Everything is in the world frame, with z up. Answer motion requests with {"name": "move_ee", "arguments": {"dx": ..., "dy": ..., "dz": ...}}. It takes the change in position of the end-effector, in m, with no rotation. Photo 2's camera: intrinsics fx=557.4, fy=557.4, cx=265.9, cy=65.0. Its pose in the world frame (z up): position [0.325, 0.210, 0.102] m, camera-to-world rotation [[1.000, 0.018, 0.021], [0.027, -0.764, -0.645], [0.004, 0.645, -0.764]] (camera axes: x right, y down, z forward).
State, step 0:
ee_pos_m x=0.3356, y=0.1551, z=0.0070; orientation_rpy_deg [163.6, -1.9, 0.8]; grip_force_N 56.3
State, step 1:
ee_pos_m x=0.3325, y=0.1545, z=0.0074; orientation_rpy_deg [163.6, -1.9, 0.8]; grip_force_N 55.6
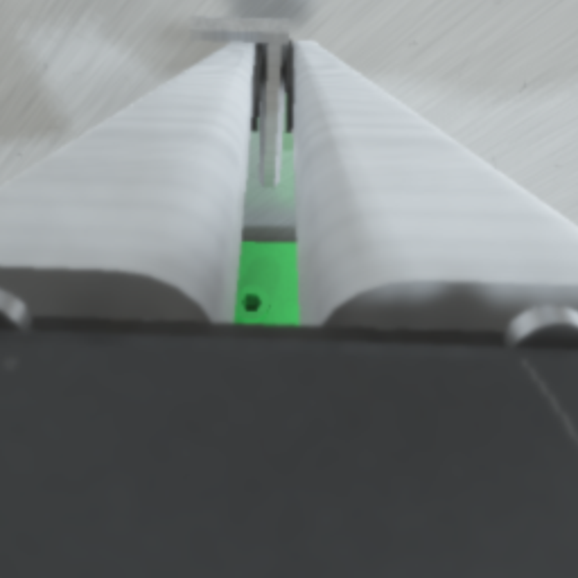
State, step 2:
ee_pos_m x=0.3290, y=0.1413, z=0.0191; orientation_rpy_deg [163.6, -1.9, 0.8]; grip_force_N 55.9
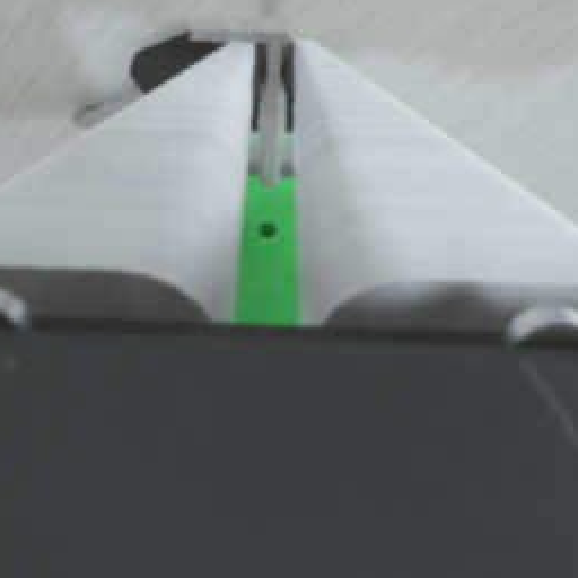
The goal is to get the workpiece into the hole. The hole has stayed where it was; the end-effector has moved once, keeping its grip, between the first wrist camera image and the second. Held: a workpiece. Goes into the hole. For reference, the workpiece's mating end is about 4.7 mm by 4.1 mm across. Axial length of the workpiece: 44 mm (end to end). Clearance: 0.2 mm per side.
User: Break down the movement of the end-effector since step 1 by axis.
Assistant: x=-0.0035, y=-0.0132, z=0.0117
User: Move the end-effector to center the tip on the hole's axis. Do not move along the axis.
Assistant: {"name": "move_ee", "arguments": {"dx": -0.0001, "dy": 0.0000, "dz": 0.0008}}
